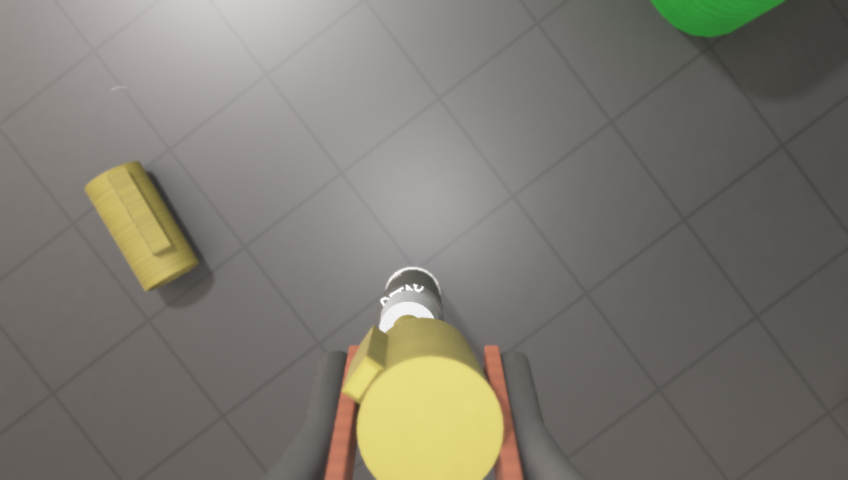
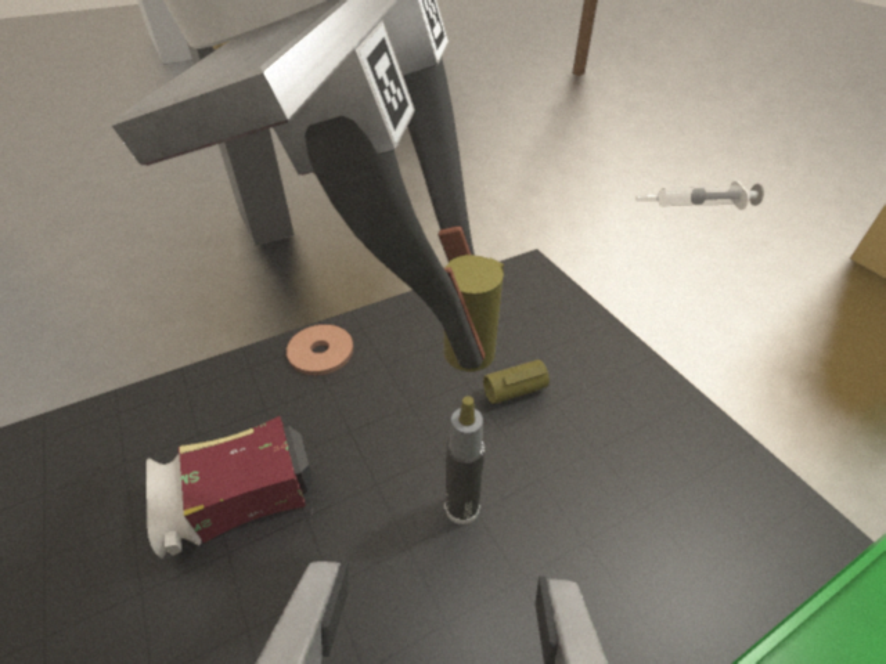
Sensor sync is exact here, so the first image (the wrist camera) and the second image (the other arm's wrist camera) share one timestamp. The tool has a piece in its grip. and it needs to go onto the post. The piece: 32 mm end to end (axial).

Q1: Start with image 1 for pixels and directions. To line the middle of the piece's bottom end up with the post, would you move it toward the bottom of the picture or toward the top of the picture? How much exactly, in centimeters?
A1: Up, 0.01 cm

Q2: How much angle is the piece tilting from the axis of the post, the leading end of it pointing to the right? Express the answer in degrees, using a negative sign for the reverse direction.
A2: -2

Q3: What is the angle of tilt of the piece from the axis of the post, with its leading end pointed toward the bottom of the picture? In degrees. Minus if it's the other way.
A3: 0
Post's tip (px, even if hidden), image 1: (406, 339)
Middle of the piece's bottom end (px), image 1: (422, 370)
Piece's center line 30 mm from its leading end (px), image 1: (429, 423)
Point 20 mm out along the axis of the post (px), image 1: (404, 360)
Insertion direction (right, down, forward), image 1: [0.00, -0.04, 1.00]
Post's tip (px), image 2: (468, 400)
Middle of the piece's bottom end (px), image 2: (469, 353)
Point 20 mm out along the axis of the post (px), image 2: (470, 362)
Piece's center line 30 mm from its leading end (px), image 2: (472, 279)
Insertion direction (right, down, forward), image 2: [0.00, 0.71, 0.70]
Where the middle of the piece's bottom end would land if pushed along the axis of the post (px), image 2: (466, 406)
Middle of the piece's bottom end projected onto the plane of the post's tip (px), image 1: (422, 340)

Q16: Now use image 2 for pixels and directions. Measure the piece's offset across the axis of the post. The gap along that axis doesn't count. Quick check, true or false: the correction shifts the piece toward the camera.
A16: False
